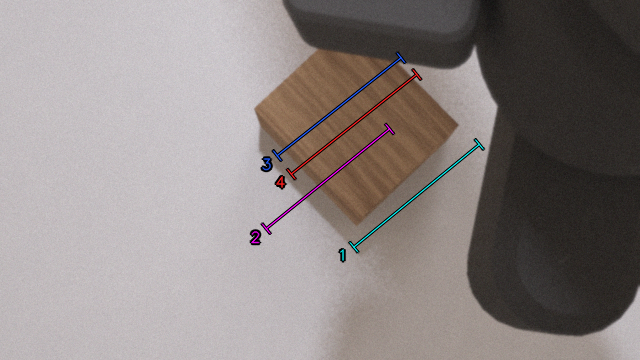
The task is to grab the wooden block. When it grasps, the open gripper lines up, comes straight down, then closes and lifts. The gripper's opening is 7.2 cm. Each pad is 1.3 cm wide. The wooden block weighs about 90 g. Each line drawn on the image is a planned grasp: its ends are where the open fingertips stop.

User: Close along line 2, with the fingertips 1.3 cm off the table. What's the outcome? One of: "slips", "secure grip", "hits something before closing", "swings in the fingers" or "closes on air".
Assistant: hits something before closing
